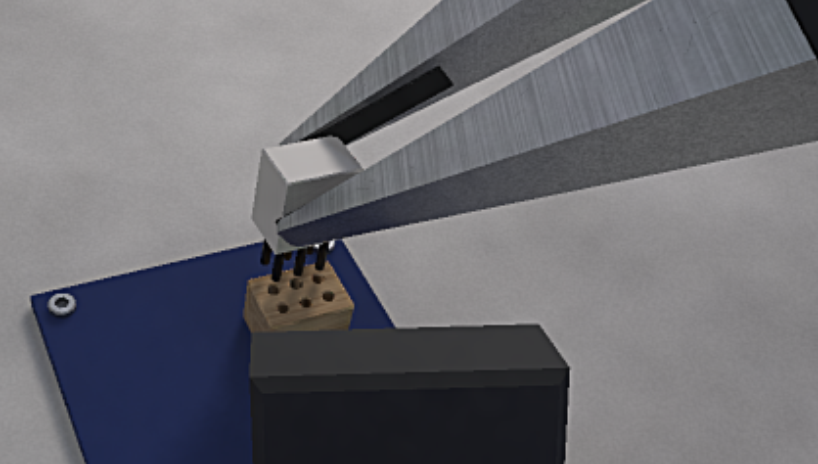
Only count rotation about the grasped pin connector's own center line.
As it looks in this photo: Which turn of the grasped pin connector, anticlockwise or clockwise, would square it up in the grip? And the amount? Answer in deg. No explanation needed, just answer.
clockwise, 25°
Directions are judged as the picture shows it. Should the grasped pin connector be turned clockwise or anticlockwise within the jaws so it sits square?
clockwise
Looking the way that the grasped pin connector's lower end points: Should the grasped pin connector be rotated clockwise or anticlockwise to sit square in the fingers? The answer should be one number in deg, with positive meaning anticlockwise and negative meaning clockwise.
-25
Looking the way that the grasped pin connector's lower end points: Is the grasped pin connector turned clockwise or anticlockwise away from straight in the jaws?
anticlockwise
